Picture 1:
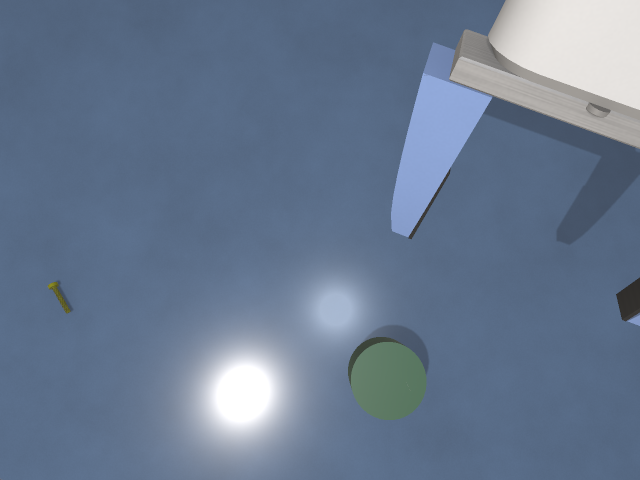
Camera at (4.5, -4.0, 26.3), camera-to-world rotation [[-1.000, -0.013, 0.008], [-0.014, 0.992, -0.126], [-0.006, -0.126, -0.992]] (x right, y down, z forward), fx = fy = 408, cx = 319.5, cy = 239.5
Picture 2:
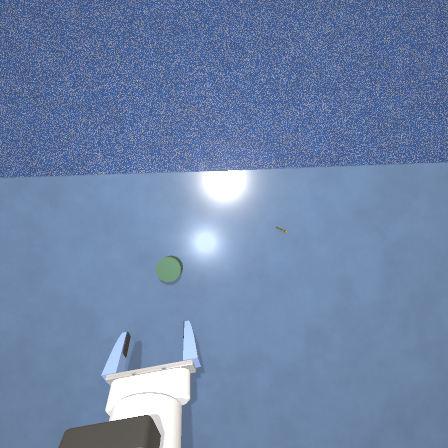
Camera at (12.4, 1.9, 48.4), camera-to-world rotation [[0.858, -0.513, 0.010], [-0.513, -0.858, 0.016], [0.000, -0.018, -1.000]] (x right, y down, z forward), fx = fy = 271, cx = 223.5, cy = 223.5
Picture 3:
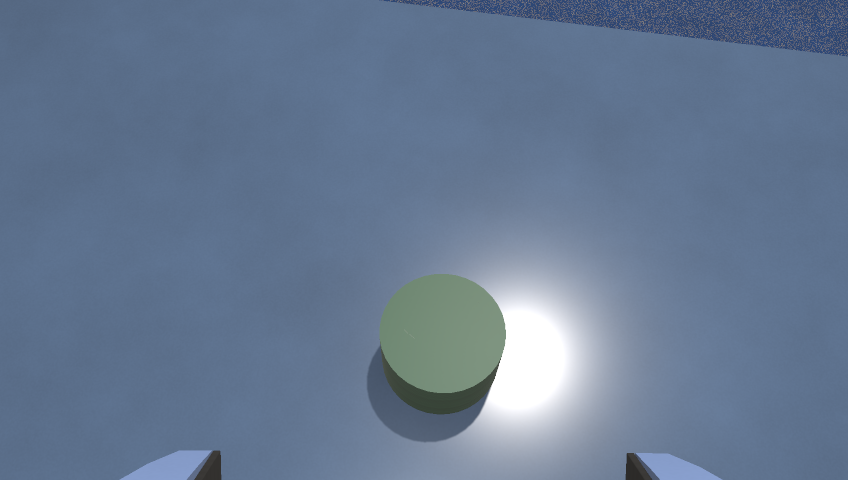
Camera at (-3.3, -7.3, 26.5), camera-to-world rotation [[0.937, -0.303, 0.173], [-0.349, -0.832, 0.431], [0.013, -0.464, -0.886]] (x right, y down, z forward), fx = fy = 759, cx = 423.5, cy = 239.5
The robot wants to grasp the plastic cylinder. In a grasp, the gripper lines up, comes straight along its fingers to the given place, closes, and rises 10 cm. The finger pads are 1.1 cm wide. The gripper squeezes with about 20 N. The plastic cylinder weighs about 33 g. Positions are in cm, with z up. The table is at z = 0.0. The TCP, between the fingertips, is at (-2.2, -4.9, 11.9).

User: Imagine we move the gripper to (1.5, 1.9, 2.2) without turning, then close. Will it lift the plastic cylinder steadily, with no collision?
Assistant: Yes

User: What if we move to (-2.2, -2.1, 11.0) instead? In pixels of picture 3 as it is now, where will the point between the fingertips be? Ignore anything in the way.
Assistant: (376, 356)

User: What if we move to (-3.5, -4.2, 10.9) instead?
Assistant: (350, 479)

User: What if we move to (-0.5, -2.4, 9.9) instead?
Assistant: (452, 362)

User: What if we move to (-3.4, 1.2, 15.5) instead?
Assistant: (239, 132)

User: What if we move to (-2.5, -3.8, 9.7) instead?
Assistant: (390, 451)
